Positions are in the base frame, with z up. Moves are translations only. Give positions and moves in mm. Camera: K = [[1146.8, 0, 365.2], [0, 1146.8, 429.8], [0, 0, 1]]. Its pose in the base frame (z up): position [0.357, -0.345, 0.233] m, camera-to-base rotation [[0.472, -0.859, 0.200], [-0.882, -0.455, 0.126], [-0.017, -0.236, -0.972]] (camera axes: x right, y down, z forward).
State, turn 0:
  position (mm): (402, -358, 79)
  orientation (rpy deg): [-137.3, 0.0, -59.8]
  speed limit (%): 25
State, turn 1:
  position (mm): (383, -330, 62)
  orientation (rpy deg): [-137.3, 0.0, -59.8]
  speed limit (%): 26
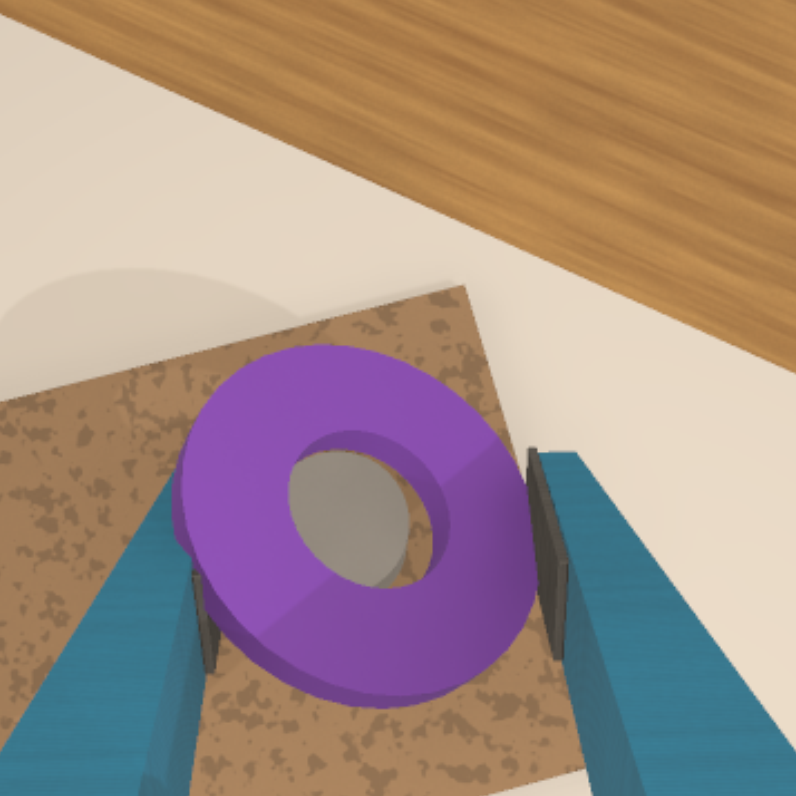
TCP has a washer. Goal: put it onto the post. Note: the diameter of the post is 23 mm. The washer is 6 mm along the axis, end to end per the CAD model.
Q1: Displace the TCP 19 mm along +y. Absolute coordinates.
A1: (383, -311, 62)
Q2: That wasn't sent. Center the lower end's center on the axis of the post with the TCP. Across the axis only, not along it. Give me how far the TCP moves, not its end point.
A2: (1, 4, 0)
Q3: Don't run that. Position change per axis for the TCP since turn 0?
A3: (-19, 28, -17)
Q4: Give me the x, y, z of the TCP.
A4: (383, -330, 62)
